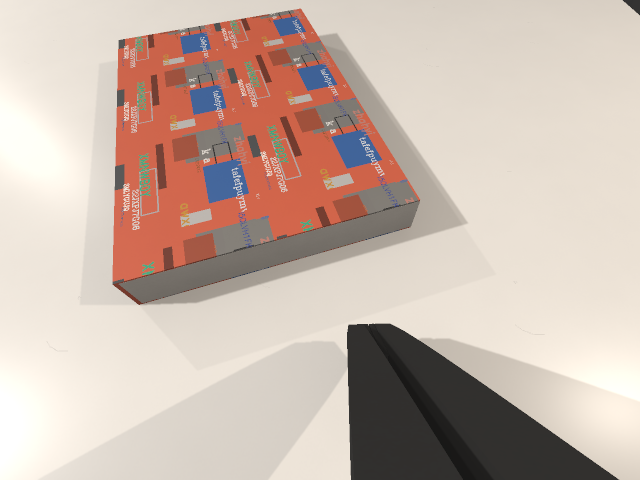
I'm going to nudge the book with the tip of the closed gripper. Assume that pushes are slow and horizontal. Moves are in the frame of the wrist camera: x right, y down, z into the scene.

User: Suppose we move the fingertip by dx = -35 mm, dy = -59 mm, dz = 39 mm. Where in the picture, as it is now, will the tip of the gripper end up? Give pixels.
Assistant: (291, 202)

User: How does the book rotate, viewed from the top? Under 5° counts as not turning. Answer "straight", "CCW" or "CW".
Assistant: straight

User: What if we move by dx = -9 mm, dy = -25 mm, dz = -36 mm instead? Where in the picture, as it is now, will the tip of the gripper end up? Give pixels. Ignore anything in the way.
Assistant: (356, 289)

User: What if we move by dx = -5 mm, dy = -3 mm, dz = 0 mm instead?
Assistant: (356, 329)

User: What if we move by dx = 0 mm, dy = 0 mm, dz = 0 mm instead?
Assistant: (368, 336)

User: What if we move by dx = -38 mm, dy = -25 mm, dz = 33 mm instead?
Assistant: (283, 269)

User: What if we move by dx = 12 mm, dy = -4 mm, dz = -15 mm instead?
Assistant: (407, 338)

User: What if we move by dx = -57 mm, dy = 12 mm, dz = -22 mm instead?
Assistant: (212, 391)
